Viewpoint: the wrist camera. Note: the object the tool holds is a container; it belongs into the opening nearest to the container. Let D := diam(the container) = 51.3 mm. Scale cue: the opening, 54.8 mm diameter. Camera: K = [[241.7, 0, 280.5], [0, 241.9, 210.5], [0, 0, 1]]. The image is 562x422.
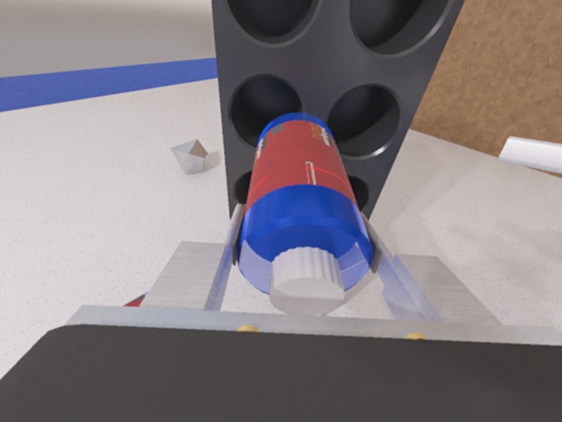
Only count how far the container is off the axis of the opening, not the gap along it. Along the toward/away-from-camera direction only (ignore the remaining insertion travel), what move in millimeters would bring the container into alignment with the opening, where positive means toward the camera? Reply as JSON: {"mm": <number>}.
{"mm": 9.1}

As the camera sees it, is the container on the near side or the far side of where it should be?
the far side

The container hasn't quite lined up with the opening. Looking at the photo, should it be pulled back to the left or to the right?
It should be pulled back to the left.
